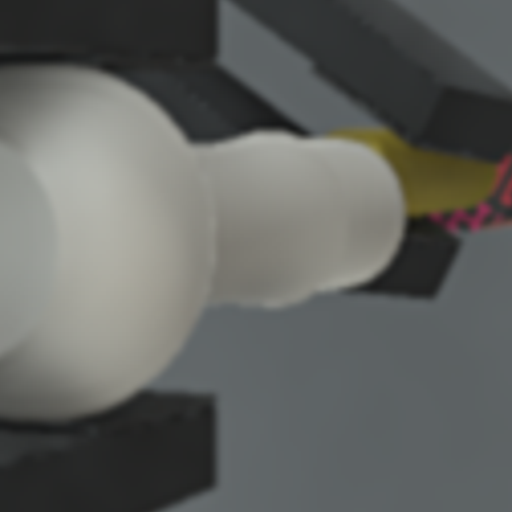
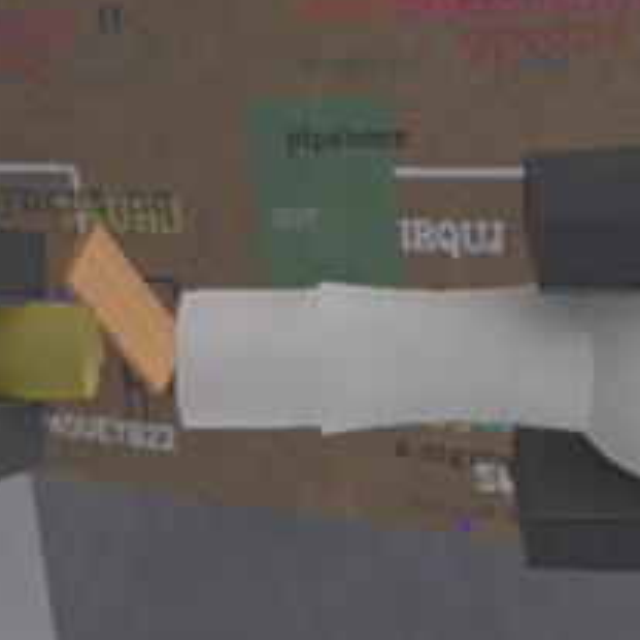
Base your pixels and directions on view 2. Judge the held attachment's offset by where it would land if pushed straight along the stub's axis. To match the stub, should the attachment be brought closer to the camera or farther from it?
Closer

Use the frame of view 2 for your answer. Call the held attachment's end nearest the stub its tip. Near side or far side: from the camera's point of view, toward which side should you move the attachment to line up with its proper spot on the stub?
Near side

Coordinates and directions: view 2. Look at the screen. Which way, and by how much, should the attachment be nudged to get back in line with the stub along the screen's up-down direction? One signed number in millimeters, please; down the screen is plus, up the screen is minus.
-0.9 mm
